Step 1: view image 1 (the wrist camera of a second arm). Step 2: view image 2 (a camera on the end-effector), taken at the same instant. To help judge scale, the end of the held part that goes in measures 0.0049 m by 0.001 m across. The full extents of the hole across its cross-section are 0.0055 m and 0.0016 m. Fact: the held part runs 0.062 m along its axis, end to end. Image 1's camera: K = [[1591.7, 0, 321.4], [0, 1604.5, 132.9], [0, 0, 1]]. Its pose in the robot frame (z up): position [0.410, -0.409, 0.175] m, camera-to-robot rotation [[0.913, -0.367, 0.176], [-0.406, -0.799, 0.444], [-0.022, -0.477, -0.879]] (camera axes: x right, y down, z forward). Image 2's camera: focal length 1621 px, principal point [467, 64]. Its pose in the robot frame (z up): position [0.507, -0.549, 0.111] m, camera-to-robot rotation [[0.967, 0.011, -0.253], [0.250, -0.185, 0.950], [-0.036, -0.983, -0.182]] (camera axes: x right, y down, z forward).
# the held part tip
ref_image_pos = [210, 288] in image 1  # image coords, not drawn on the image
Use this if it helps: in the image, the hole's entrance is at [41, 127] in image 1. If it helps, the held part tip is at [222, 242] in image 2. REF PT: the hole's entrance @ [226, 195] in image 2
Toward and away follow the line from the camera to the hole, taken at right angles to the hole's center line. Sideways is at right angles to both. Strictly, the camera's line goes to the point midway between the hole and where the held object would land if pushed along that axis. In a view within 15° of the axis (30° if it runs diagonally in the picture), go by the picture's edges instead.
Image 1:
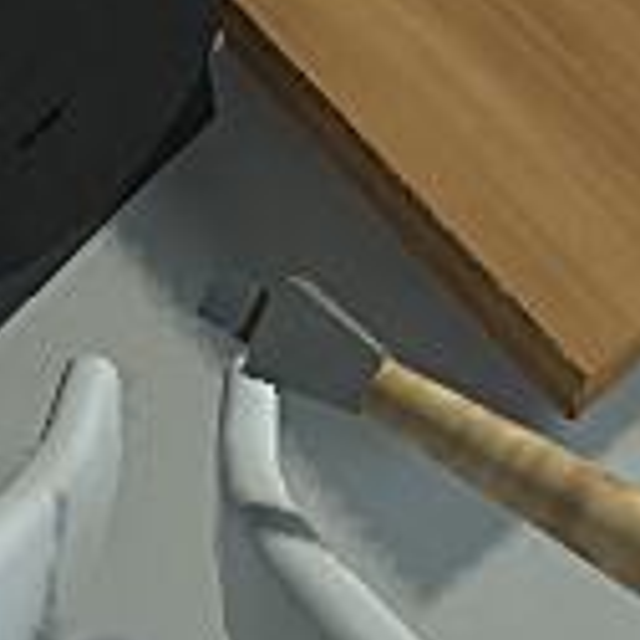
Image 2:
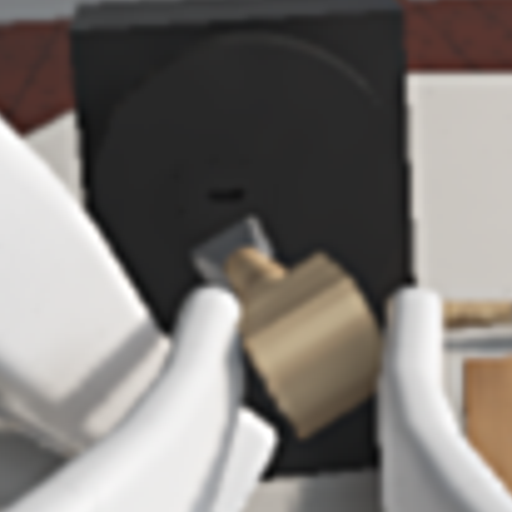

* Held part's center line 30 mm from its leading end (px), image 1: [515, 467]
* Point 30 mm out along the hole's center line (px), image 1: [290, 332]
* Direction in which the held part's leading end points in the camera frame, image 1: [-0.83, -0.43, 0.35]
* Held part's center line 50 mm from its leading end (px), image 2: [299, 328]
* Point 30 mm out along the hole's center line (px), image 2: [235, 254]
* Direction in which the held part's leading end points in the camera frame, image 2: [-0.30, -0.08, 0.95]
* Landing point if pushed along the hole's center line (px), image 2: [217, 200]
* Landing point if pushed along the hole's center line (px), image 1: [31, 141]
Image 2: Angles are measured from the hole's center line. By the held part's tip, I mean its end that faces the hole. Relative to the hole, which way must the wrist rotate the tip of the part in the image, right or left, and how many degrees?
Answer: Right, 7 degrees
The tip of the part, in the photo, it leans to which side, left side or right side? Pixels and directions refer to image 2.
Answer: left
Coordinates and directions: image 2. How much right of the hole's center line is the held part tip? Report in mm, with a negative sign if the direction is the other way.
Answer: -1.4
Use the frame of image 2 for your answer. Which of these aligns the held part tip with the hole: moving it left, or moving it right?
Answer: Right
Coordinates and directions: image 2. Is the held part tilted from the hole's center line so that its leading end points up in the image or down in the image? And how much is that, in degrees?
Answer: Down, 5°
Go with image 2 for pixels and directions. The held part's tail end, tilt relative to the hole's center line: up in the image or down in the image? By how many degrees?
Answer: Up, 5°
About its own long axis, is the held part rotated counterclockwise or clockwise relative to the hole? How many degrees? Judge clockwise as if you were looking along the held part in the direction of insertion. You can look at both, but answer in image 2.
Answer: Can't tell exactly from this view: somewhere between 8° counterclockwise and 45° counterclockwise. I'd look again from closer, or from another side.
